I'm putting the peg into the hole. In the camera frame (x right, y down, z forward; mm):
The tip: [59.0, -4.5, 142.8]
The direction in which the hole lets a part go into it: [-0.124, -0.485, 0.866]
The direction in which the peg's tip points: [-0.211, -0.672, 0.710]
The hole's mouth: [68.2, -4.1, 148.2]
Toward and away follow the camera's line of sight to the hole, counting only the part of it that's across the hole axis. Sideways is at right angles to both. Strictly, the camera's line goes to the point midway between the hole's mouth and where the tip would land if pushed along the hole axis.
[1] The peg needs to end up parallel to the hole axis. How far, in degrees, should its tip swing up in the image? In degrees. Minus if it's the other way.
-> -7
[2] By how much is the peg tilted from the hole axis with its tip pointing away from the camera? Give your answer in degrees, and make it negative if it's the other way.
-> -13
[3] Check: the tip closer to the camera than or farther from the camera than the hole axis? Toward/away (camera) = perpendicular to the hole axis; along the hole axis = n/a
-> closer
